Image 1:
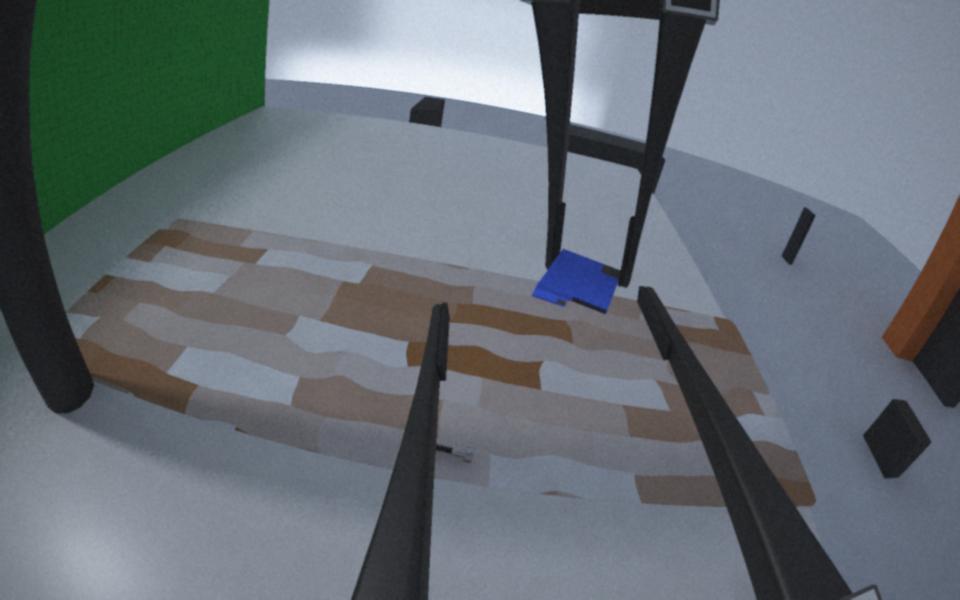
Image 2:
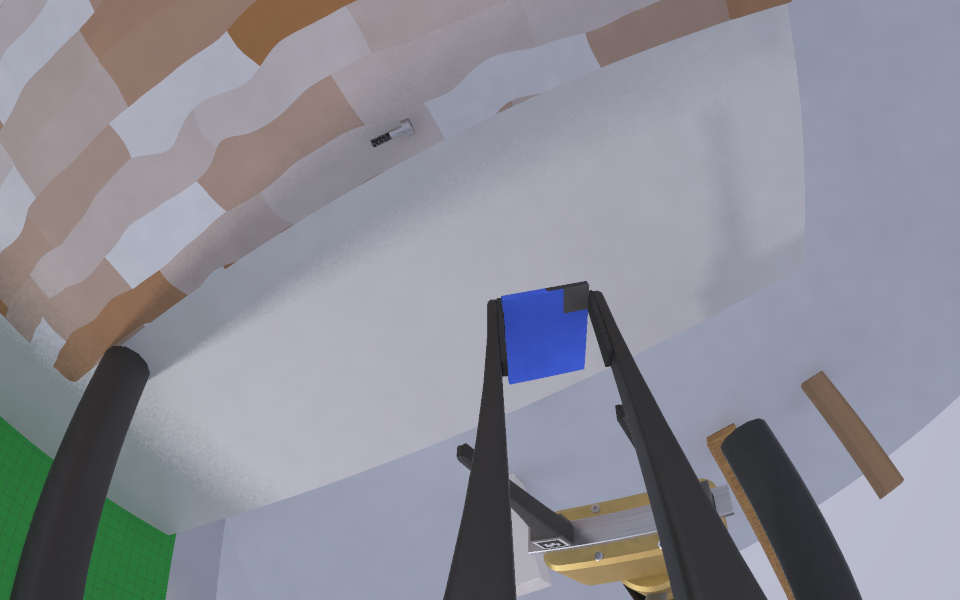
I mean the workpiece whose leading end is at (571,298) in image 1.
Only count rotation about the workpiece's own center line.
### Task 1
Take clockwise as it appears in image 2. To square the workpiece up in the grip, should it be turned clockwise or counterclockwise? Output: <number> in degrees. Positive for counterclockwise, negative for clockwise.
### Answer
-9.0

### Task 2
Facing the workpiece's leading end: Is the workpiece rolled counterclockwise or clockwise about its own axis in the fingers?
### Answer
clockwise

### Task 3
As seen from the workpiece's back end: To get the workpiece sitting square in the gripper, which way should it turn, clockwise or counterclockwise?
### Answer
clockwise

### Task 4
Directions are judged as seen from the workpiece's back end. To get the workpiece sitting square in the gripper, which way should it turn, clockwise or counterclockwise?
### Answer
clockwise
